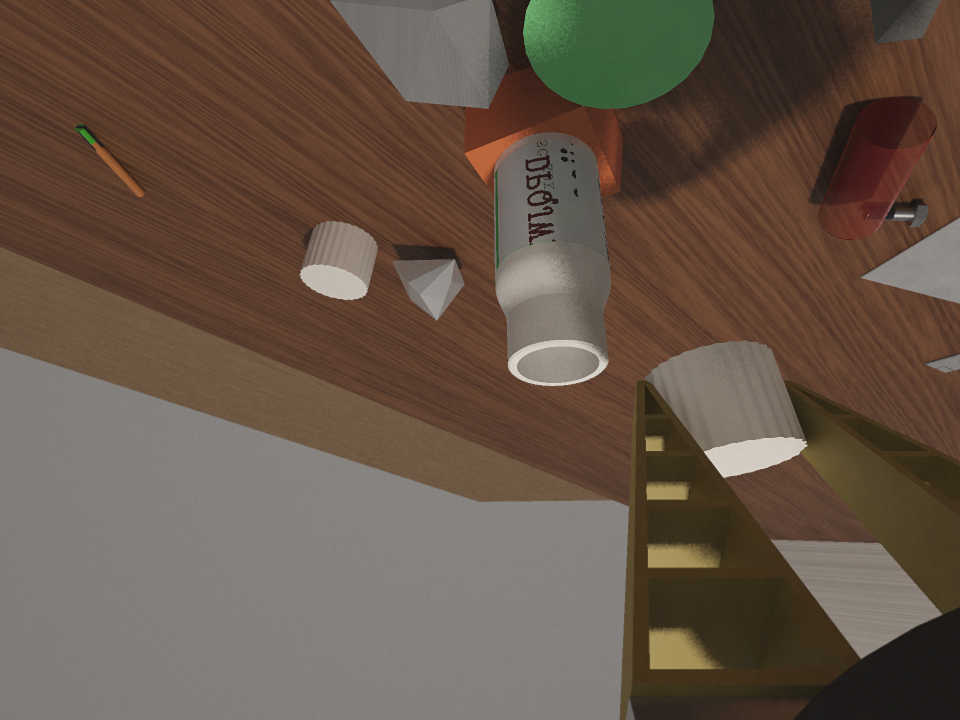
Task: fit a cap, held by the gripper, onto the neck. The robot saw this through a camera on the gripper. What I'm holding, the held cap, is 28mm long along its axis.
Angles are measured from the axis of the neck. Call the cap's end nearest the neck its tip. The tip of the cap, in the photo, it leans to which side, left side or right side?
left
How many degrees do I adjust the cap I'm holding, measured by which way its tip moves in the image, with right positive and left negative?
6°
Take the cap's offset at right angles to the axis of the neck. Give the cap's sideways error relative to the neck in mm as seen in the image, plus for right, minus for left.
+43.3 mm
